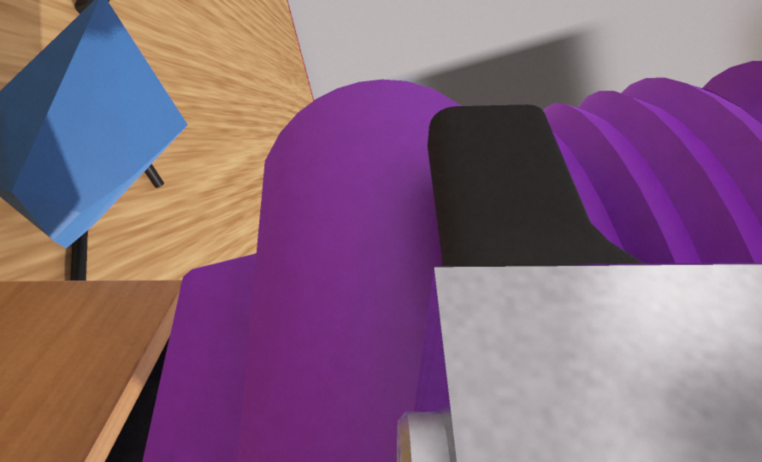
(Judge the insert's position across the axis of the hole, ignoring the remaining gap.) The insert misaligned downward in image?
No
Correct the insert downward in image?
Yes
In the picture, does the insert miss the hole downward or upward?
It misses upward in the picture.
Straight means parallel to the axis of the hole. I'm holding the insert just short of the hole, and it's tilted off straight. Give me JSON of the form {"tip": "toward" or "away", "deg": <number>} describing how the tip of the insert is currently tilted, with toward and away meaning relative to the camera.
{"tip": "away", "deg": 11}
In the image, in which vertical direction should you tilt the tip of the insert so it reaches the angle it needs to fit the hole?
Up
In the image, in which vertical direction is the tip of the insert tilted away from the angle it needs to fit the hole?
Down
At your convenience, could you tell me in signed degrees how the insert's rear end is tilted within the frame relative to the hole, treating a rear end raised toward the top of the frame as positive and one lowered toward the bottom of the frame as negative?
+10°
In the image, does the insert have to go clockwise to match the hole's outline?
Yes.
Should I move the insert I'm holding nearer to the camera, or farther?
I should move it farther.
